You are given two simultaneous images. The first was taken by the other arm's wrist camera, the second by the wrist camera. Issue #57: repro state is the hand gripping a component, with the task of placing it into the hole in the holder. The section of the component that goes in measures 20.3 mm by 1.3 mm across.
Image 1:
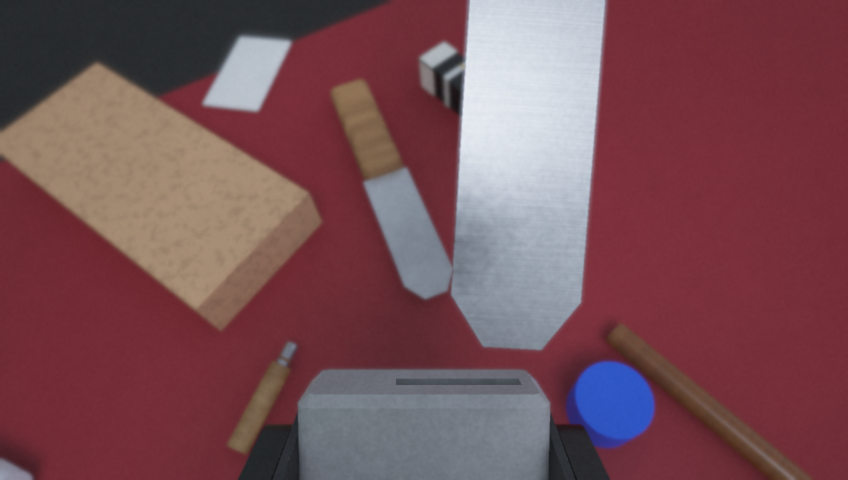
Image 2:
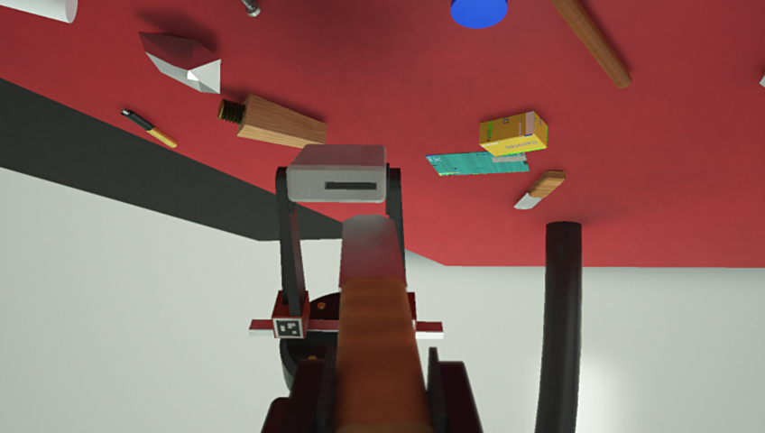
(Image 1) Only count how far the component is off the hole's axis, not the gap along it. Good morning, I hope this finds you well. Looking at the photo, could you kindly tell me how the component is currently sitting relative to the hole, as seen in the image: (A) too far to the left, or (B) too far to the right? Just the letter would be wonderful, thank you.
B
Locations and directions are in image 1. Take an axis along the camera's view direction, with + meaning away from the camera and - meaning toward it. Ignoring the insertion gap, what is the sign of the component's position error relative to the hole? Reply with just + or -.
-
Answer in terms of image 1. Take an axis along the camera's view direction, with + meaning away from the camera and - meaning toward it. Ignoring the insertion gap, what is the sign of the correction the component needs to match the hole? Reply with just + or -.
+
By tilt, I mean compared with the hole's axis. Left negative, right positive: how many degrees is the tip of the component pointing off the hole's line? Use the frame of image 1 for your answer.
-3.3°
